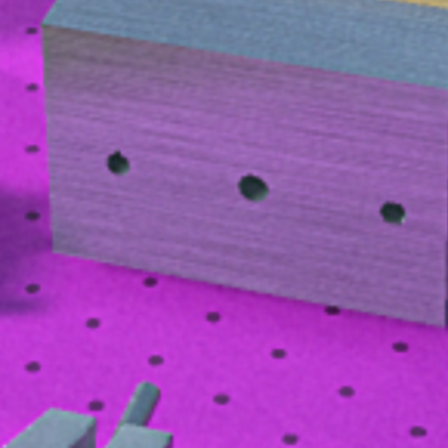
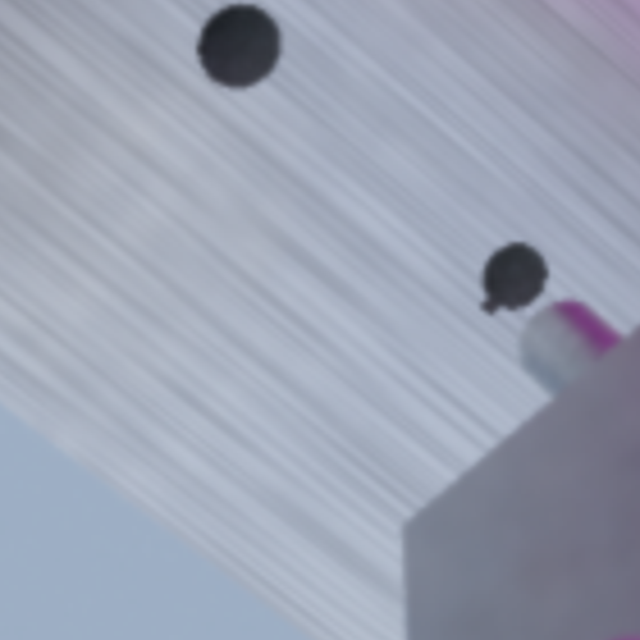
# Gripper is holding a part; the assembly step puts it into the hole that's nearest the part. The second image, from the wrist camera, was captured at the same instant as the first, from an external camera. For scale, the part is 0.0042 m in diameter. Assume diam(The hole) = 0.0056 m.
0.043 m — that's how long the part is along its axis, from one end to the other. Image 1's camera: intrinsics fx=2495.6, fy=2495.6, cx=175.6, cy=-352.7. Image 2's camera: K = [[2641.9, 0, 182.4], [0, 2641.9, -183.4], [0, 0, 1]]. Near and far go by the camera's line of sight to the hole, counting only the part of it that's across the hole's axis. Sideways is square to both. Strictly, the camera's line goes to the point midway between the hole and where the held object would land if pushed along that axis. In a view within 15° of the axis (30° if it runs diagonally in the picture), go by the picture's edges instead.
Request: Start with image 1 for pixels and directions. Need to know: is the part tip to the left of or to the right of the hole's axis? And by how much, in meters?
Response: 0.001 m left

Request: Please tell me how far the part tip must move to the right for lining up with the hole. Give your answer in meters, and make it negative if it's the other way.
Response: 0.001

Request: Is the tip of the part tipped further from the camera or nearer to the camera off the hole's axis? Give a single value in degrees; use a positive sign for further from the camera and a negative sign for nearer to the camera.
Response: 0

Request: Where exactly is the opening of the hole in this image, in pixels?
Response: (253, 188)

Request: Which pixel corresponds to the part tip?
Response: (148, 392)

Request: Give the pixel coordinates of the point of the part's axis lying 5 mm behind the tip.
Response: (138, 413)

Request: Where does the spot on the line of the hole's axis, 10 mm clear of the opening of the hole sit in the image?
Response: (236, 222)

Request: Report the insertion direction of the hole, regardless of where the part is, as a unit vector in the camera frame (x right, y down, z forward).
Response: [0.31, -0.39, 0.86]

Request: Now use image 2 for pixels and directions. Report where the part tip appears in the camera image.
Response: (563, 346)

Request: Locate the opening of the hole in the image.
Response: (239, 46)

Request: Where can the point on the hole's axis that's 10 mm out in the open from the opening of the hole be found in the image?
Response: (280, 83)

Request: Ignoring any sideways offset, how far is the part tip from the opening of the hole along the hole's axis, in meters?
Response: 0.056 m

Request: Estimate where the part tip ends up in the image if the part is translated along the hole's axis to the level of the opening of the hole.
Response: (245, 54)

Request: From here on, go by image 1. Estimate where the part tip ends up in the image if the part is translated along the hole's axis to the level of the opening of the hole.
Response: (249, 187)

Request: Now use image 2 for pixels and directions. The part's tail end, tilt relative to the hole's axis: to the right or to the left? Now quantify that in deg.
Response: Can't tell exactly from this view: probably between 35° left and 5° right. I'd look again from closer, or from another side.
